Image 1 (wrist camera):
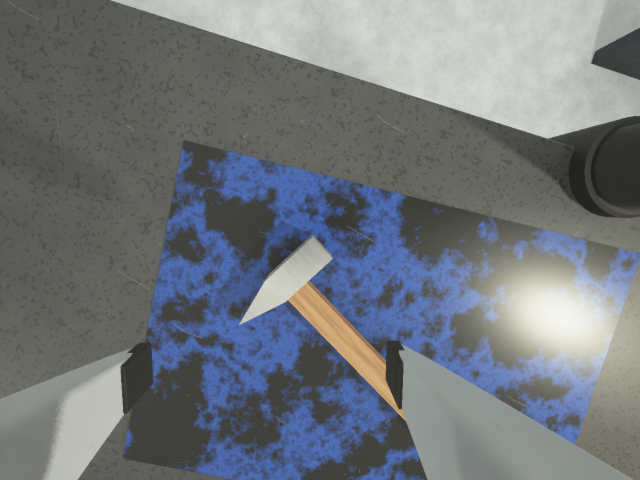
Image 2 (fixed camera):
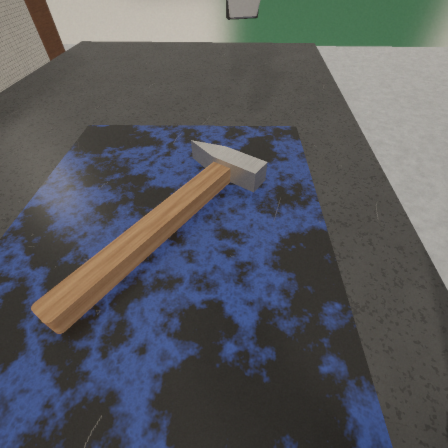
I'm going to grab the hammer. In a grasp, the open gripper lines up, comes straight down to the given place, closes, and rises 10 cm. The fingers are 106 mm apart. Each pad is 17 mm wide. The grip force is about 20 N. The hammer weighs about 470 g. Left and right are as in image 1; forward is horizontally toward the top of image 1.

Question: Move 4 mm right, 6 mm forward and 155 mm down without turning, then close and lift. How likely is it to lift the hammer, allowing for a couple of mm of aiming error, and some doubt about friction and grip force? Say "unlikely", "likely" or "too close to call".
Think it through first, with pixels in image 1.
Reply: Open fingertips: (235, 274) and (350, 274)
Their height above the table: 8 mm
Way in: clear.
The fingers overlap it by 18 mm from their tips.
Width at the pads: 53 mm
Once gripped, the pads press on it about 30° from head-on.
Weight: about 470 g
Center of mass: (300, 288), 13 mm horizontally from the middle of where it's gripped
The pads can hold that.
Answer: likely

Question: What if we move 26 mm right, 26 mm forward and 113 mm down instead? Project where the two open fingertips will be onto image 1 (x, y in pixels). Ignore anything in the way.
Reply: (252, 260) and (385, 260)

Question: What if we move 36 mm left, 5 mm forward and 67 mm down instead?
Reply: (144, 306) and (307, 305)

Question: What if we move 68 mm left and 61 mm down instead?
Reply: (89, 317) and (258, 316)

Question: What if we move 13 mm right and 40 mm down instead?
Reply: (209, 328) and (392, 327)

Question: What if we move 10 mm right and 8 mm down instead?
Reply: (181, 354) and (401, 352)

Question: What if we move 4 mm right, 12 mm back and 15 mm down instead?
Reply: (177, 370) and (386, 367)

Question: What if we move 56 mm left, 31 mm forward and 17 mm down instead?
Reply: (47, 287) and (266, 287)
